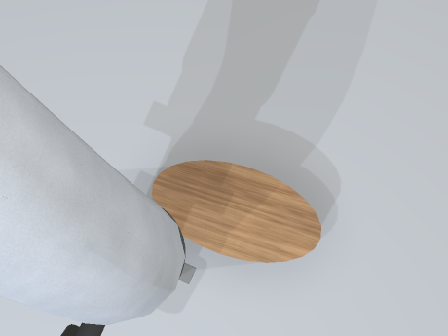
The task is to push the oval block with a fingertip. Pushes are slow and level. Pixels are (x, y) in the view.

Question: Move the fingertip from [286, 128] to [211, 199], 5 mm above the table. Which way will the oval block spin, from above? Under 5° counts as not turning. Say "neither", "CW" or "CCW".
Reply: CCW
